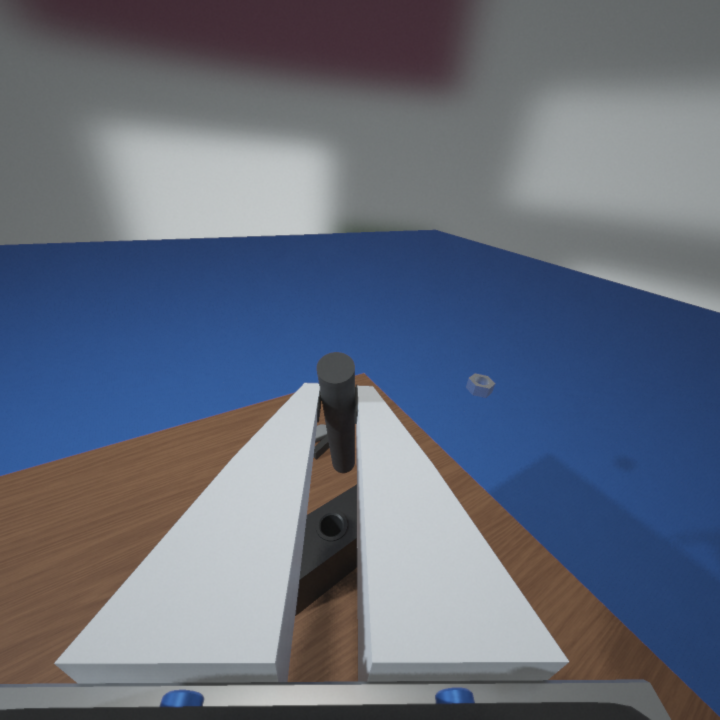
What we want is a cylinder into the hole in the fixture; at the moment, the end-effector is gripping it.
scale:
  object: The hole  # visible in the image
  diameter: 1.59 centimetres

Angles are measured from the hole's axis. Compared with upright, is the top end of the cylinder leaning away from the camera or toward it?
toward
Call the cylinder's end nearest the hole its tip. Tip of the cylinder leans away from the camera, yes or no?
Yes
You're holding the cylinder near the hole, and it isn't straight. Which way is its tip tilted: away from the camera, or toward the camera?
away
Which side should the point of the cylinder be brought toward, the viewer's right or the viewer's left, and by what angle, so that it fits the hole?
The viewer's left, 4°
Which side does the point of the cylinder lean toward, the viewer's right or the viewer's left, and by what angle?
The viewer's right, 4°
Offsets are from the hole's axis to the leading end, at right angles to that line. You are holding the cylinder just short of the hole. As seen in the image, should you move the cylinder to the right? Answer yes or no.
No
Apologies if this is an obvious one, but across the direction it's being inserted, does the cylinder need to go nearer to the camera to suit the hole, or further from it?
further
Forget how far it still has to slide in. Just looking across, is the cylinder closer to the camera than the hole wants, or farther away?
closer
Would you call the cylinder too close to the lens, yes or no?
Yes
